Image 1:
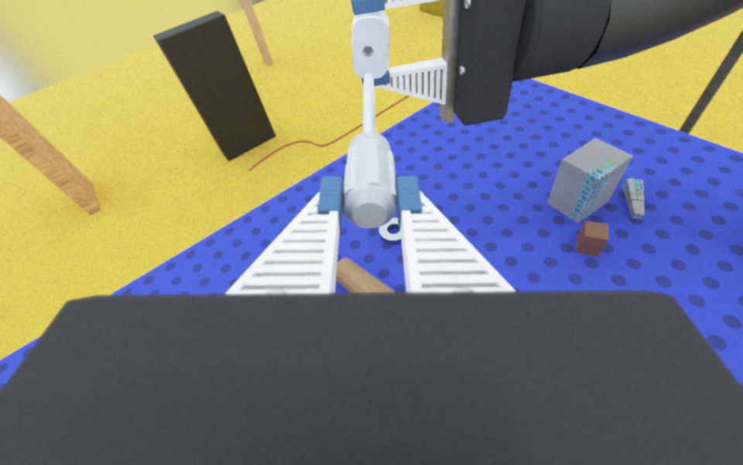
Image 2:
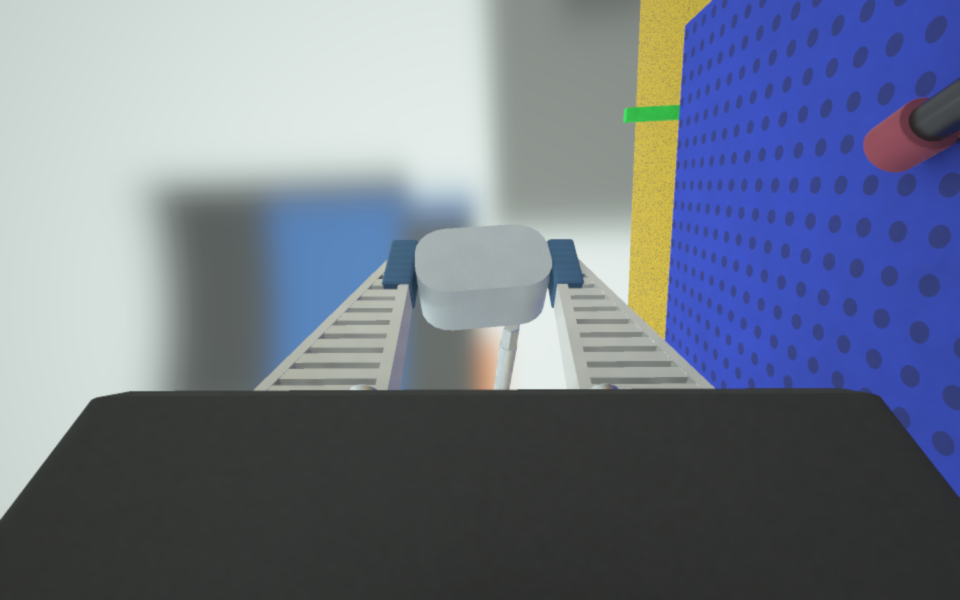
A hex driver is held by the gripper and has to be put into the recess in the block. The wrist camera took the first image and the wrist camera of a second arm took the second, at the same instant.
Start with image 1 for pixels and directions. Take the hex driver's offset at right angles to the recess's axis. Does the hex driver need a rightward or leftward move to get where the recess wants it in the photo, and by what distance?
Leftward, 1 mm

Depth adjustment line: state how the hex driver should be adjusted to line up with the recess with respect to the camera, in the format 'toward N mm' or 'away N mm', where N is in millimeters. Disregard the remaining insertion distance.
toward 8 mm

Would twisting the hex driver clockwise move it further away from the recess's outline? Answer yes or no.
No

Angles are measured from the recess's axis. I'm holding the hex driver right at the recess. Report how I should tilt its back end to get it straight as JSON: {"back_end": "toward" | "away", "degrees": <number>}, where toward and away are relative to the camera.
{"back_end": "away", "degrees": 2}

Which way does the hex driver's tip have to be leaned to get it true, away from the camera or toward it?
Toward

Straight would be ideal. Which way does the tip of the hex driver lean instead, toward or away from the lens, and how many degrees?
Away from the lens, 2°
